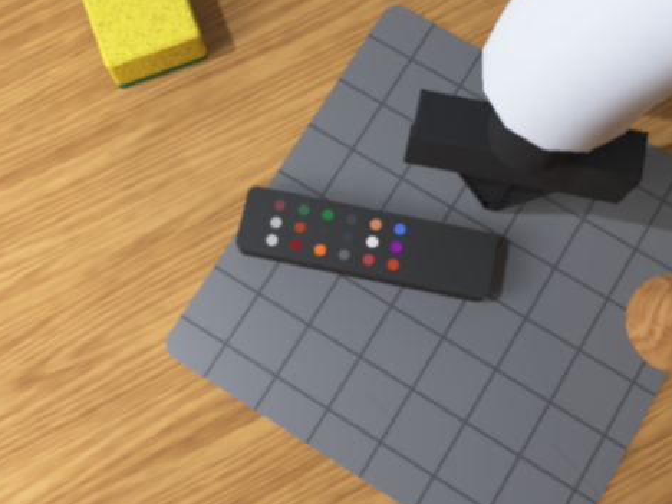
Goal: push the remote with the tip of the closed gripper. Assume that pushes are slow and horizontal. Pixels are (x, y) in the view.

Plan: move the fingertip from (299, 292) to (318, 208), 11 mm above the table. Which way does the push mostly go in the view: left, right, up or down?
up

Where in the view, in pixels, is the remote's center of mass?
(365, 243)

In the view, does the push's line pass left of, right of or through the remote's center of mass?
Left of it

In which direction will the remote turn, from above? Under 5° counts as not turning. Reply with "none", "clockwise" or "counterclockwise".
clockwise
